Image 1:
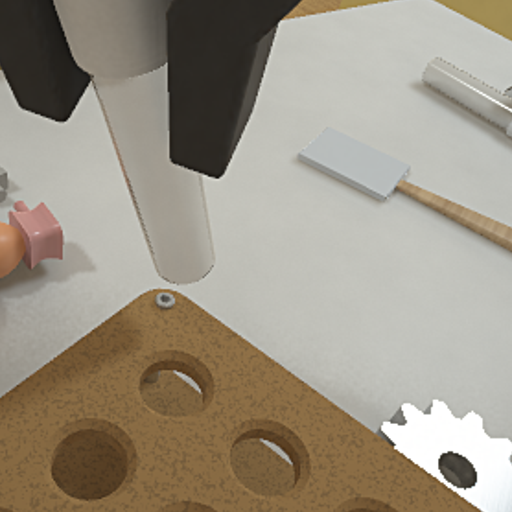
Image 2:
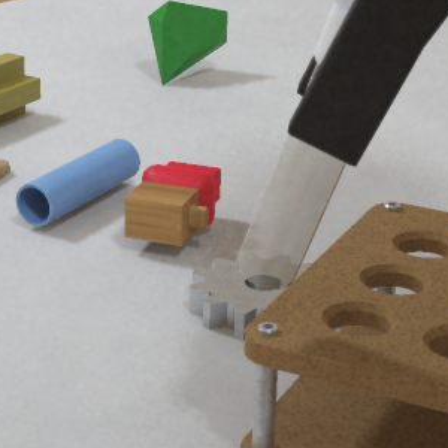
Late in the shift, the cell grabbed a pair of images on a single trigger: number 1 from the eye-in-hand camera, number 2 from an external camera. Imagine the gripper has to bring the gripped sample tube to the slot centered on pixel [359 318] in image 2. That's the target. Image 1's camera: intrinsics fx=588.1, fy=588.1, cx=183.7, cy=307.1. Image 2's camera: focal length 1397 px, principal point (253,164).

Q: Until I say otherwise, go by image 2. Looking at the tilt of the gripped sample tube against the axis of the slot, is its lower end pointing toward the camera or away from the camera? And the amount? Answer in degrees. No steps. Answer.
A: away, 12.7 deg

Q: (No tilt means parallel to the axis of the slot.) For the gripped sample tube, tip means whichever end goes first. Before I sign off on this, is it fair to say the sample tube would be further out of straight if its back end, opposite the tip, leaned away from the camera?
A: No

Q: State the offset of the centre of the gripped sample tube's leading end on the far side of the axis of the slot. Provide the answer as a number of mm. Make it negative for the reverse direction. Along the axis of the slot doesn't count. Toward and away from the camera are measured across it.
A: -6.9

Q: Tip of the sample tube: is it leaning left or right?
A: Left.

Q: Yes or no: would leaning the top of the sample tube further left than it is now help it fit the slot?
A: yes
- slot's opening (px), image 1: (173,383)
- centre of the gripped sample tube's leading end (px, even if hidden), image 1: (185,260)
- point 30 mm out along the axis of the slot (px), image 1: (201,279)
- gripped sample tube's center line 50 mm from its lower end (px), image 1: (133,56)
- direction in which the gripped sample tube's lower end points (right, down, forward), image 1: [0.14, 0.49, 0.86]
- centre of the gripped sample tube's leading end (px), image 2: (264,271)
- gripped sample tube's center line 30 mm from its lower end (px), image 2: (312,159)
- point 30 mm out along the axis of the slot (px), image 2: (368,190)
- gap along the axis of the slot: 13.2 mm
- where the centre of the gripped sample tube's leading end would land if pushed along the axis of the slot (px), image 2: (262,326)
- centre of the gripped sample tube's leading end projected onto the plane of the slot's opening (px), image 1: (175,302)
